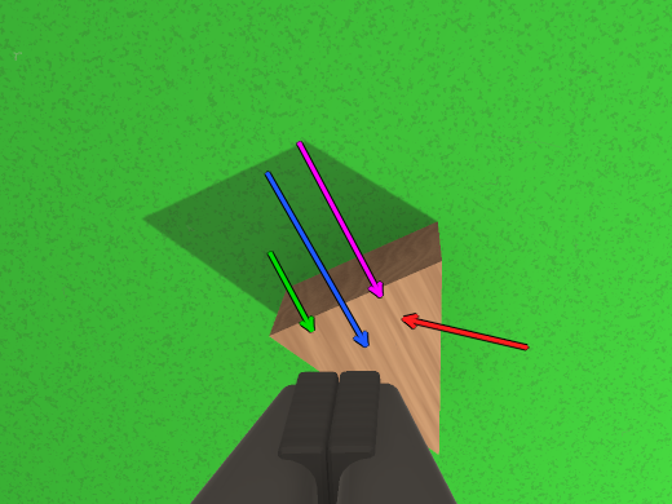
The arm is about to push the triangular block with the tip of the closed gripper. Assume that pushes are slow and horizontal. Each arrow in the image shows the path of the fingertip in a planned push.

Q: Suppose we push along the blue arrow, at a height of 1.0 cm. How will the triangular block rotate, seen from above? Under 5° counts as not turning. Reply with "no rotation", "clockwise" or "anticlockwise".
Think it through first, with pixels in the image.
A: The push goes from (267, 173) to (365, 344).
In the image, it goes mostly down.
The center of mass is at (385, 327). Projected to the push's height, it's at (386, 315).
The push's line passes left of the center of mass.
Pushing down, left of the center of mass, turns it counterclockwise.
Answer: anticlockwise
